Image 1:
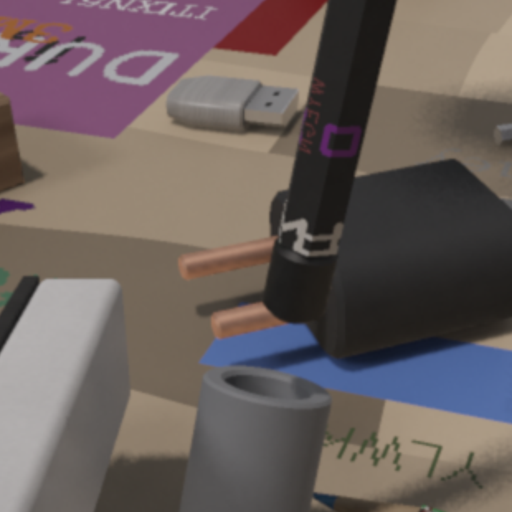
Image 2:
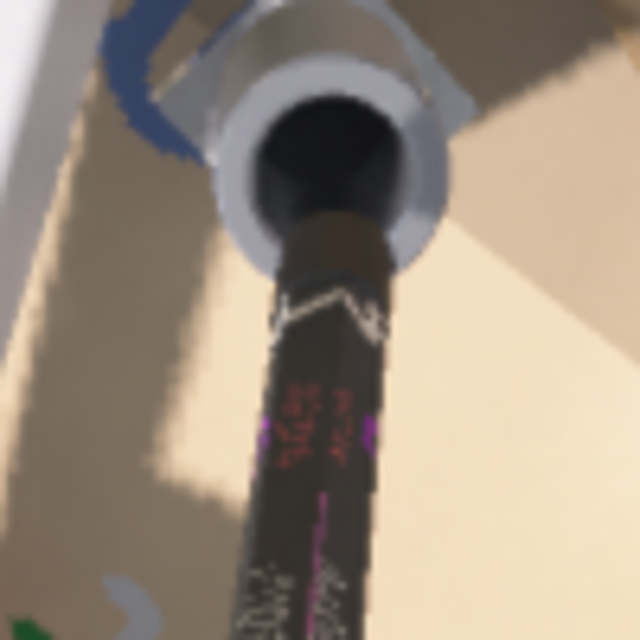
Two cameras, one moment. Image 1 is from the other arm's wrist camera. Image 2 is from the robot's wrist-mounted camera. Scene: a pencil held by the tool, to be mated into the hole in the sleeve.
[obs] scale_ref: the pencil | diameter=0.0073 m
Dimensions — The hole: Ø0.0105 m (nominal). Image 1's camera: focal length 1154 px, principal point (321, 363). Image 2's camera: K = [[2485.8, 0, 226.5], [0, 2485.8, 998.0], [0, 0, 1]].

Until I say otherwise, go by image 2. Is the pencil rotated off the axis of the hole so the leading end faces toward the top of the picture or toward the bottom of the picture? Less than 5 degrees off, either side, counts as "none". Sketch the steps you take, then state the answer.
Leading end at (337, 257)
30 mm back along its center line: (307, 533)
If it were straight, that would be at (361, 378)
The difference has a component of 162.4 px toward the bottom of the picture
At about 18.51 px/mm, that's 162.4 / 18.51 = 8.8 mm
Its tail end leans asin(8.8 / 30) = 17° that way, so its leading end points toward the top of the picture
Answer: Up
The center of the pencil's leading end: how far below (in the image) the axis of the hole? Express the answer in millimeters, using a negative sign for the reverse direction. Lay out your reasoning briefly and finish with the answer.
Leading end at (337, 257), hole at (333, 178)
Gap along the axis ≈ 9.6 mm
Pushed straight in, it lands at (331, 226)
Its miss has a component of 47.7 px toward the bottom of the picture
Scale that way ≈ 15.69 px/mm
Offset = 47.7 / 15.69 = 3.0 mm
Answer: 3.0
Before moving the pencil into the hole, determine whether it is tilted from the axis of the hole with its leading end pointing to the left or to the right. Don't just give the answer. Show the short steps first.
Leading end at (337, 257)
30 mm back along its center line: (307, 533)
If it were straight, that would be at (361, 378)
The difference has a component of 49.7 px to the left
At about 18.81 px/mm, that's 49.7 / 18.81 = 2.6 mm
Its tail end leans asin(2.6 / 30) = 5° that way, so its leading end points to the right
Answer: Right
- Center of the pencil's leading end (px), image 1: (291, 312)
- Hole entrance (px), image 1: (268, 384)
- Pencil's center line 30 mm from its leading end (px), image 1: (349, 57)
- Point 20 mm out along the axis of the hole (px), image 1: (300, 218)
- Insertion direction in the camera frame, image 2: [0.00, -0.47, 0.88]
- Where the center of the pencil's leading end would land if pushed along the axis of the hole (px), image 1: (276, 391)
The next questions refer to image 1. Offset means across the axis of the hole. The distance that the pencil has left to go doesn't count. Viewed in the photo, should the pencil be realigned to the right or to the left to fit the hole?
Left
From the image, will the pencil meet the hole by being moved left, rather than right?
Yes
